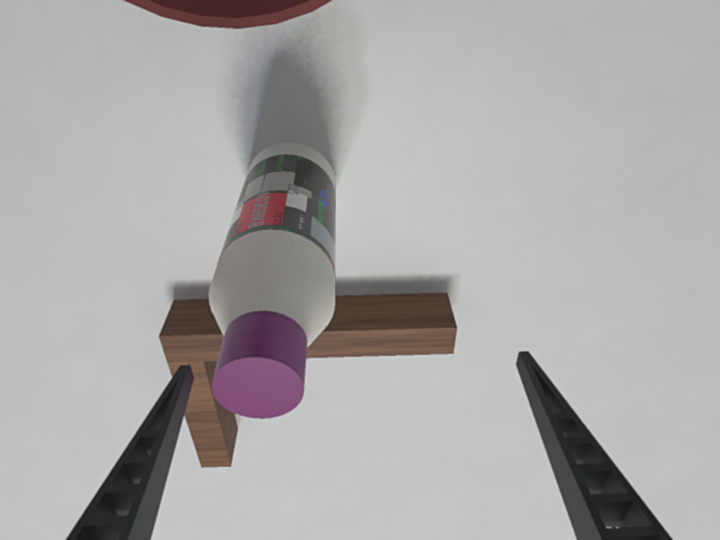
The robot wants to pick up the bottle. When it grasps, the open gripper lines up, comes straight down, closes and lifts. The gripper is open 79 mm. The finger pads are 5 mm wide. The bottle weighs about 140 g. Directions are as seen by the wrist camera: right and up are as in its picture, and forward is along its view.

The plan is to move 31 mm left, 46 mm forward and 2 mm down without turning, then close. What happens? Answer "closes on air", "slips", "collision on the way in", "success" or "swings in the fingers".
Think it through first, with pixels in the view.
Open fingertips: (144, 350) and (381, 341)
Their height above the table: 121 mm
Way in: clear.
The fingers overlap it by 18 mm from their tips.
Width at the pads: 27 mm
Once gripped, the pads press on it head-on.
Weight: about 140 g
Center of mass: (281, 247), 2 mm horizontally from the middle of where it's gripped
The pads can hold that.
Answer: success
